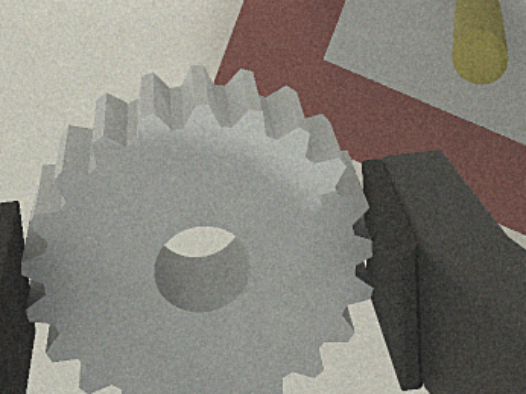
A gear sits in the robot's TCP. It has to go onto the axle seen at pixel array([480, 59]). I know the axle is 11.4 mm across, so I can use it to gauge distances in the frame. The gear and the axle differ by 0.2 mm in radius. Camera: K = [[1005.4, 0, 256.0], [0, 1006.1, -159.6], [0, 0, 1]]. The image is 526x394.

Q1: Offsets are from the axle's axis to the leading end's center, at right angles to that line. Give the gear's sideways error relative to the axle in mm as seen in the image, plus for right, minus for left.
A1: -36.3 mm
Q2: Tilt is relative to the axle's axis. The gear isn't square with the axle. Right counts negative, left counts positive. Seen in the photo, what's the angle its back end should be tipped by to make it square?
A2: 19°
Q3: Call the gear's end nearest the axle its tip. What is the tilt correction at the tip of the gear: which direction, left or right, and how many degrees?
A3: Right, 19°
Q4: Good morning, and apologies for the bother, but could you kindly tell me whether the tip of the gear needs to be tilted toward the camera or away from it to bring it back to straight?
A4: Away
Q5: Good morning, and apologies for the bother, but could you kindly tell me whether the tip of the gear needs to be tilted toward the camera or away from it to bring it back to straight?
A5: Away
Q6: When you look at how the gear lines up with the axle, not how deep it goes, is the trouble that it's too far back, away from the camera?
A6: Yes
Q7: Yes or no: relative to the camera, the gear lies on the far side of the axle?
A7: Yes
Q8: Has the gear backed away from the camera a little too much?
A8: Yes
